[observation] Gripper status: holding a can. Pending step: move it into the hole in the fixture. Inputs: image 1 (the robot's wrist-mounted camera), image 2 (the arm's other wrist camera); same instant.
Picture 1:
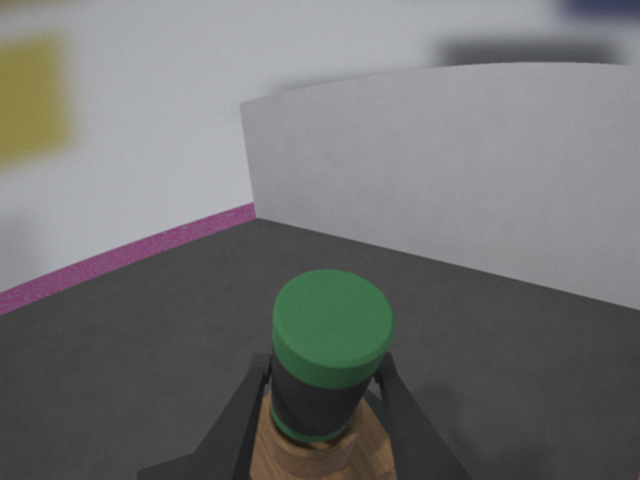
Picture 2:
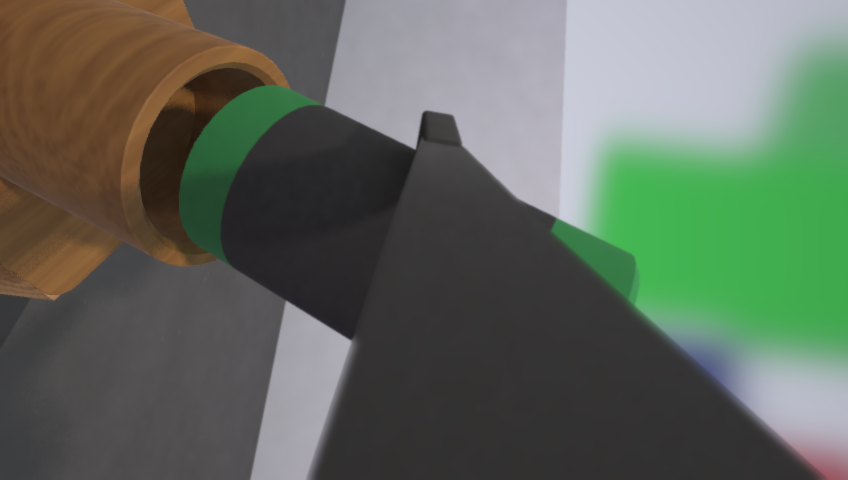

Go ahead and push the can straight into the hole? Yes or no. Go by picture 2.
No. Tilt the can's back end 5° toward the top of the picture, pivoting on its leading end. Move the can 1.3 mm further from the camera. Then slide it straight in.
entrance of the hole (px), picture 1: [313, 411]
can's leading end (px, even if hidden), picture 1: [311, 406]
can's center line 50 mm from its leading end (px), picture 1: [321, 369]
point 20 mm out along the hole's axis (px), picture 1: [314, 397]
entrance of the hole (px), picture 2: [228, 164]
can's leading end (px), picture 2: [250, 170]
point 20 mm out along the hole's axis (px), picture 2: [285, 189]
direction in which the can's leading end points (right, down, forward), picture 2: [-0.86, -0.46, 0.22]
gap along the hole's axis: 8.2 mm
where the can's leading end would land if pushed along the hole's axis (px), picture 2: [227, 160]
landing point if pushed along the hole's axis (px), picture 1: [310, 411]
